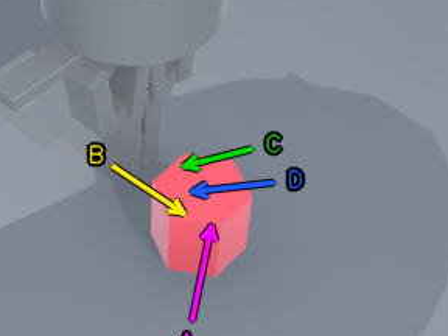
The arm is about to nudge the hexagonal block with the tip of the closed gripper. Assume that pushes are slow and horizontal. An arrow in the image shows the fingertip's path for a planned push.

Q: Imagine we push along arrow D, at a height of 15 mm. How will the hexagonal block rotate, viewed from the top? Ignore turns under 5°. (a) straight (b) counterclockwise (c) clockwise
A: b
